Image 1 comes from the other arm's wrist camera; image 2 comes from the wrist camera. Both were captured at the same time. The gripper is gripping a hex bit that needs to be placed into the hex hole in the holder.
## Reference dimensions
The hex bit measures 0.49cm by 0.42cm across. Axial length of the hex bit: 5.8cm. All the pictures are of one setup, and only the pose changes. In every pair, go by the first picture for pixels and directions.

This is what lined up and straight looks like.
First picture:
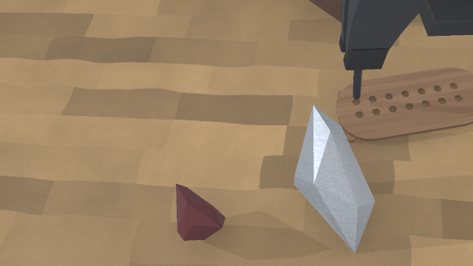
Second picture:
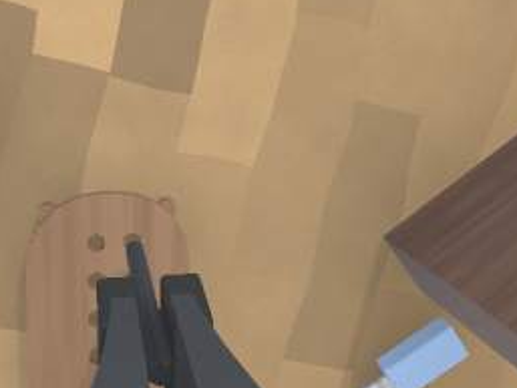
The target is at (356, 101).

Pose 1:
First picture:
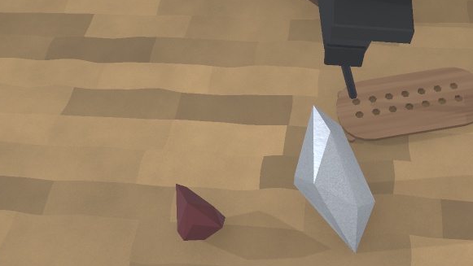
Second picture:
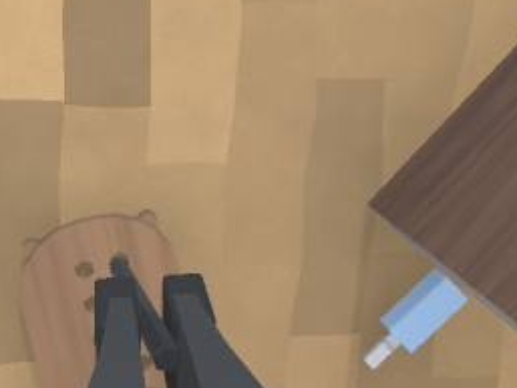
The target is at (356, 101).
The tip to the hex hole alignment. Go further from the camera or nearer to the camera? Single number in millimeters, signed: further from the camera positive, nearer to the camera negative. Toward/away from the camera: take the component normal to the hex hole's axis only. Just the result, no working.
1.1
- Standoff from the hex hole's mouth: 7.1 mm

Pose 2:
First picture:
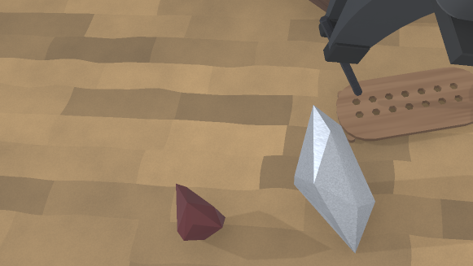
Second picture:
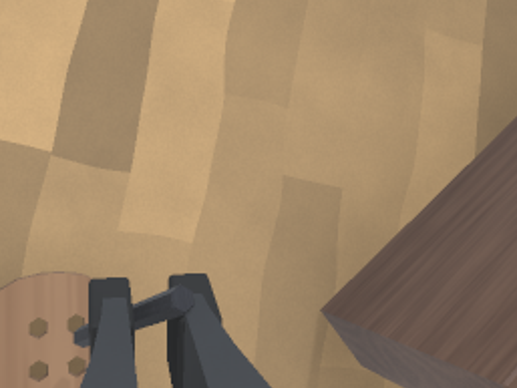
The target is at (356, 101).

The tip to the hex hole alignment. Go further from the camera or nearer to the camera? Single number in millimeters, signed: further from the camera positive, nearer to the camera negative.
-0.6
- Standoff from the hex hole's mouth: 8.1 mm

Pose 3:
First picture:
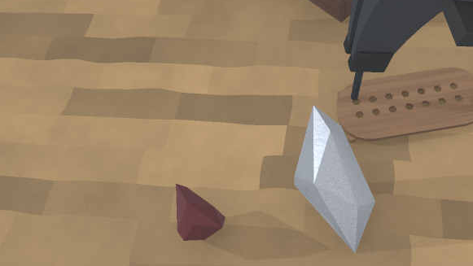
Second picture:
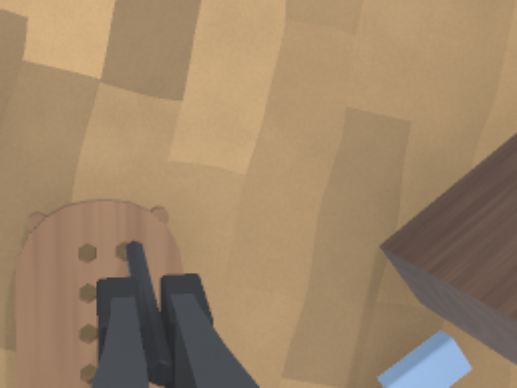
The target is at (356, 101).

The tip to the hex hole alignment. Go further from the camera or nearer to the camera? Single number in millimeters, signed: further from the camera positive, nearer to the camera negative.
-2.0
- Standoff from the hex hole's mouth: 1.6 mm

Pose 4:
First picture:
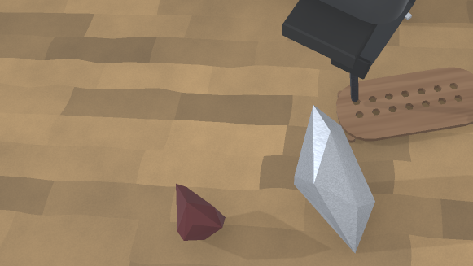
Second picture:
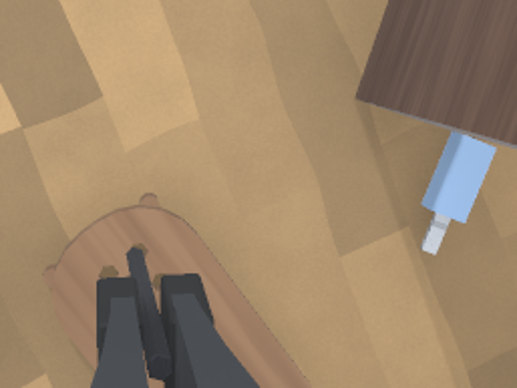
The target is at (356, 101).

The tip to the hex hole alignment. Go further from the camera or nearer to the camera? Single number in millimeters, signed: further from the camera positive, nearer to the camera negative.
0.8
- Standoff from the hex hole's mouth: 4.1 mm

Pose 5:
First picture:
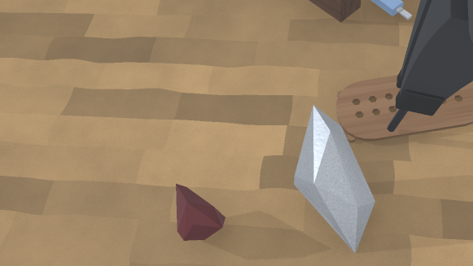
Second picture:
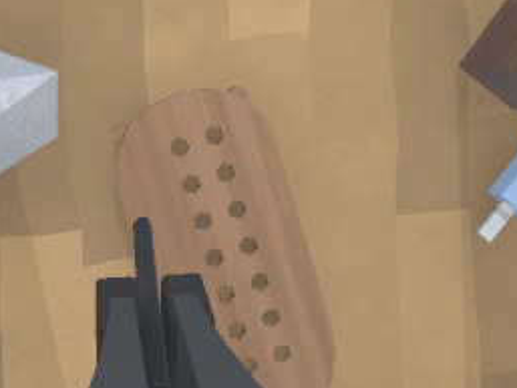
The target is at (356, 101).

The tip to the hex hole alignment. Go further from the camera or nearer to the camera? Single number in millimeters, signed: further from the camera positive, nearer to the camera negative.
18.6
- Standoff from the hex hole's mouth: 3.4 mm
